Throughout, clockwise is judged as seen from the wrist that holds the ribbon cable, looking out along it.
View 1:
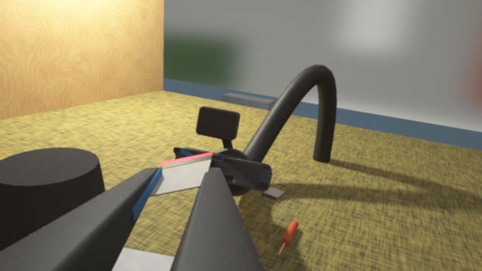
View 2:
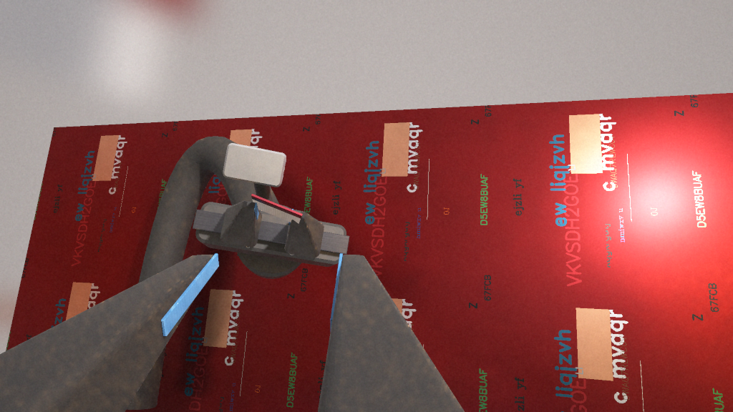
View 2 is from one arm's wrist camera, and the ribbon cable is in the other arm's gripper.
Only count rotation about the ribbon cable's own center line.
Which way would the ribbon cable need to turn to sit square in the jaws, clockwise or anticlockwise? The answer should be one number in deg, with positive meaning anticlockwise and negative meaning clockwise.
-12
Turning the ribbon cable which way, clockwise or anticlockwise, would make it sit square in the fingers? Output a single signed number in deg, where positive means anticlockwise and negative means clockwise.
-12
